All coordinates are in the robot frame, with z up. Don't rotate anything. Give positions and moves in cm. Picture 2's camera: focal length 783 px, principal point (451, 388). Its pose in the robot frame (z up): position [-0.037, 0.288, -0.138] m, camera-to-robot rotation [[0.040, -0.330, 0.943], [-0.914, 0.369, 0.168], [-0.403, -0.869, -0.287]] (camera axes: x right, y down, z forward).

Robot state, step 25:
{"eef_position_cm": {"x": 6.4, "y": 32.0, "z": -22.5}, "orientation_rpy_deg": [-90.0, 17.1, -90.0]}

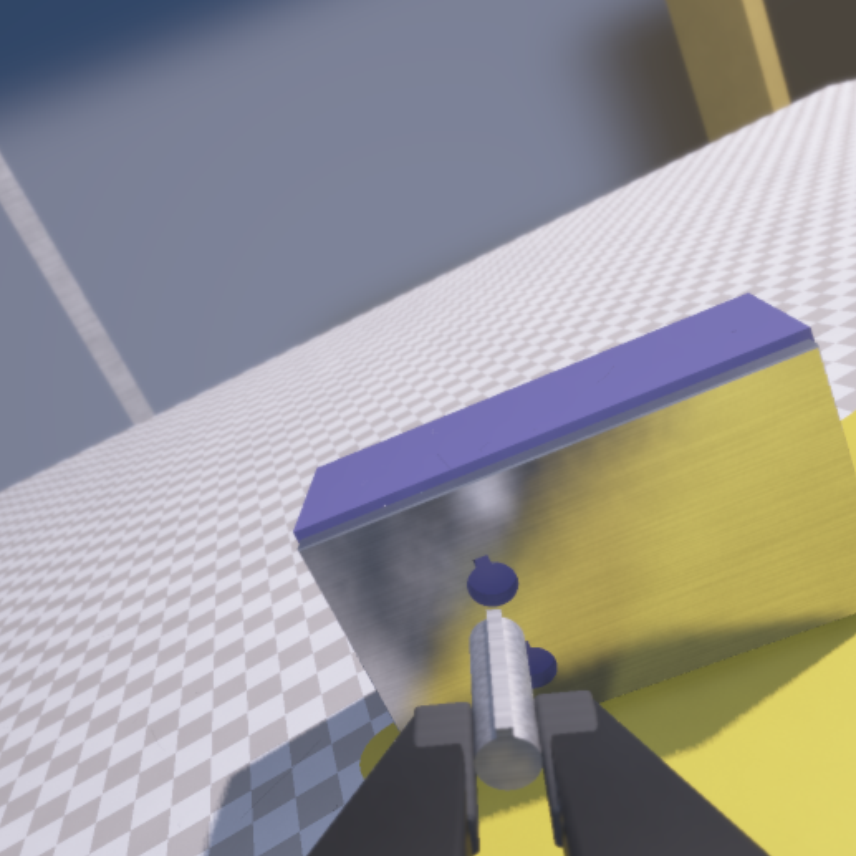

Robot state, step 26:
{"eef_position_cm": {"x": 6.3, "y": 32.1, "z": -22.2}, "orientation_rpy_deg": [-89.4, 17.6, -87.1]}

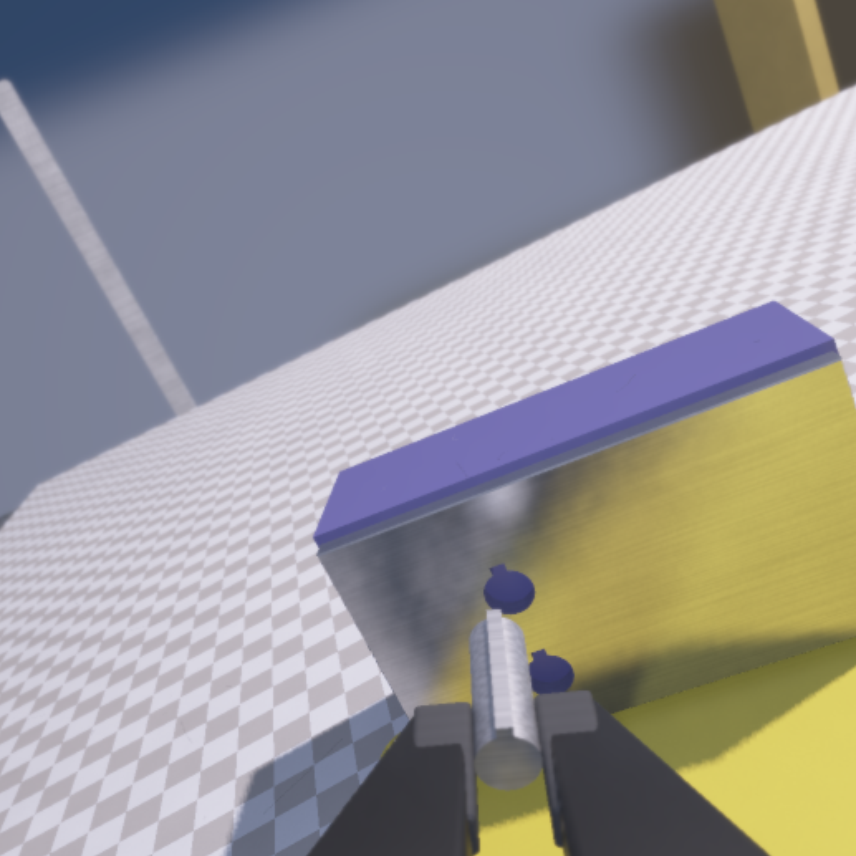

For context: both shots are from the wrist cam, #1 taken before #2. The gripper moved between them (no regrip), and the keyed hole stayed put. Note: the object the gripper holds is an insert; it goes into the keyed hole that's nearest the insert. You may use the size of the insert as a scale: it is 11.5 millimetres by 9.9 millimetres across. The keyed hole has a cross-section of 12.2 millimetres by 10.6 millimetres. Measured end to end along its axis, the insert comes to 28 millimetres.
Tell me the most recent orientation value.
[-89.4, 17.6, -87.1]
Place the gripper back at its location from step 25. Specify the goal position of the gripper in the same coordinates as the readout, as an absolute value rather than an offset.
{"x": 6.4, "y": 32.0, "z": -22.5}
